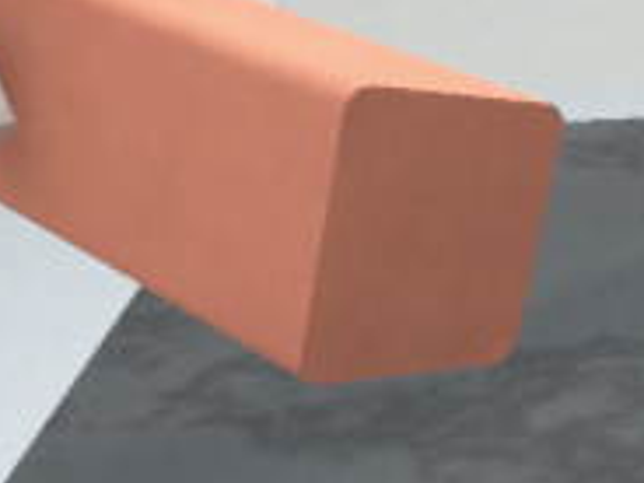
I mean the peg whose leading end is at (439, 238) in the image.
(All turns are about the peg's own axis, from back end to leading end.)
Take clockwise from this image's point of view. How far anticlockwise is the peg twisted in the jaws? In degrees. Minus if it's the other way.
-13.2
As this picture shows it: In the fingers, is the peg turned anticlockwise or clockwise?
clockwise
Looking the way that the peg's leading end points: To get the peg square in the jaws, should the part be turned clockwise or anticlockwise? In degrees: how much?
13.2° clockwise
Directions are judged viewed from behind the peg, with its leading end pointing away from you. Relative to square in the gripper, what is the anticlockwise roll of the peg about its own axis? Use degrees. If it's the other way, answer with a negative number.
13.2
